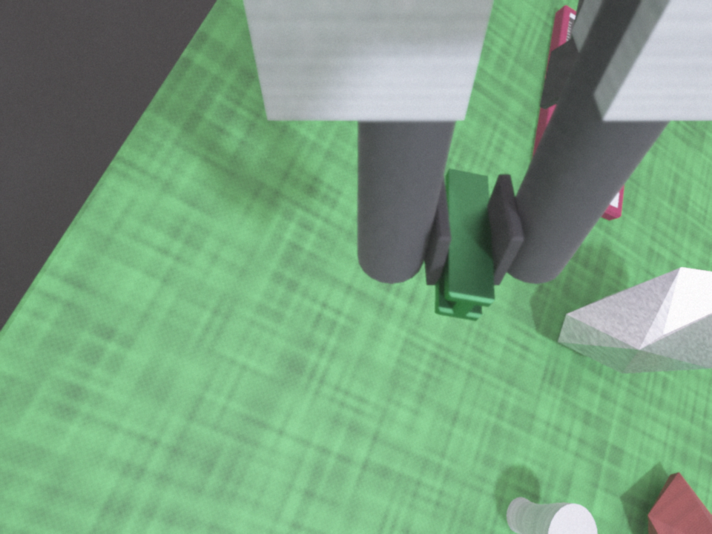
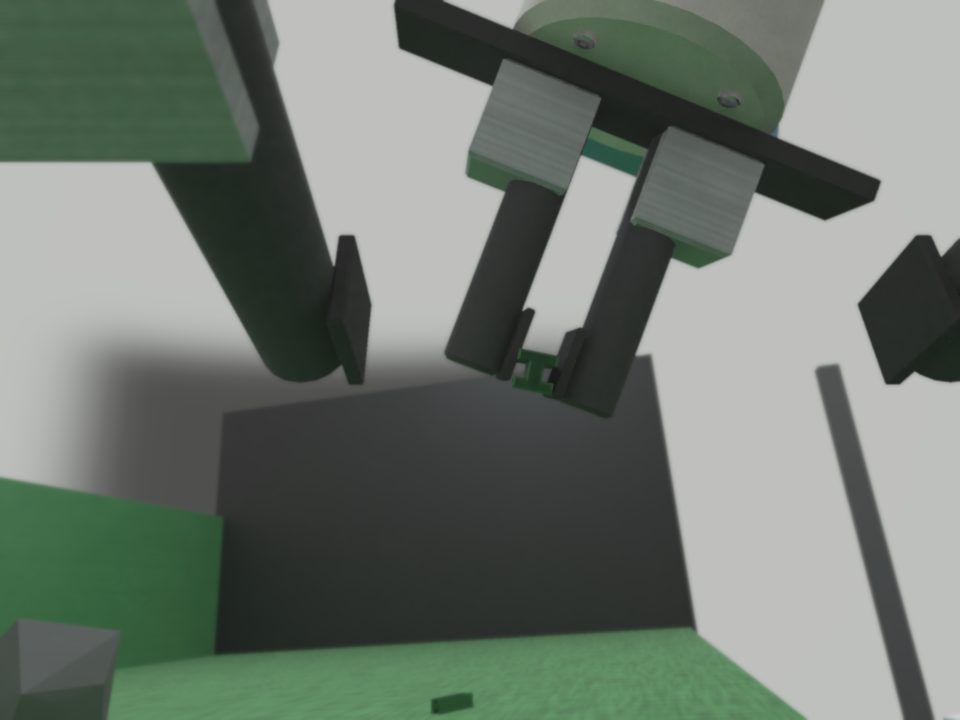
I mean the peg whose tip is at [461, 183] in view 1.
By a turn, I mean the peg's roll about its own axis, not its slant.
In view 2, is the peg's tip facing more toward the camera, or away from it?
Toward

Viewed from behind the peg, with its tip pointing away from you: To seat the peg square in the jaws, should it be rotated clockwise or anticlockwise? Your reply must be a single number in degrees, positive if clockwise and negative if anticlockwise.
-9
